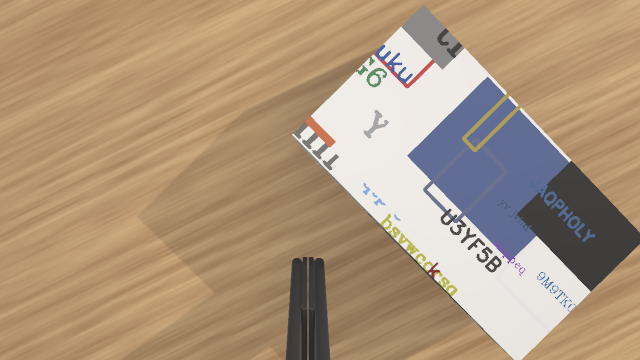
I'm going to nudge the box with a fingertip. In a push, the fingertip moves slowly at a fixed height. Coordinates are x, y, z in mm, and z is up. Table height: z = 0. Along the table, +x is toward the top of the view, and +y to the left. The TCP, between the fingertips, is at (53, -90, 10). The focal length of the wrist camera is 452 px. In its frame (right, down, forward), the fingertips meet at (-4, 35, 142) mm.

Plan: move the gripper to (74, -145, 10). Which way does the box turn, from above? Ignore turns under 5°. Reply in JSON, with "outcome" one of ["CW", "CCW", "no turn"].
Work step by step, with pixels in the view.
The push goes from (308, 289) to (481, 223).
In the view, it goes mostly right.
The center of mass is at (452, 184). Projected to the push's height, it's at (446, 183).
The push's line passes below the center of mass.
Pushing right, below the center of mass, turns it counterclockwise.
Answer: {"outcome": "CCW"}
